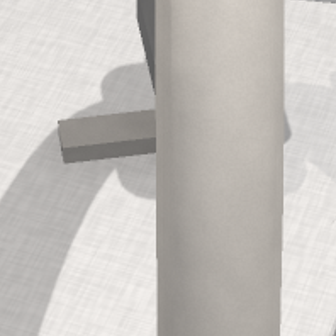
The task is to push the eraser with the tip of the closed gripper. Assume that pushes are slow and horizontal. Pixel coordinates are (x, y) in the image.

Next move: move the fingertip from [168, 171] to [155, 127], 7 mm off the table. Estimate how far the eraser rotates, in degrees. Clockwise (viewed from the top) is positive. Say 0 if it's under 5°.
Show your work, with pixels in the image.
In the image, it goes mostly up.
The center of mass is at [110, 136].
The push's line passes right of the center of mass.
Pushing up, right of the center of mass, turns it counterclockwise.
Answer: -34
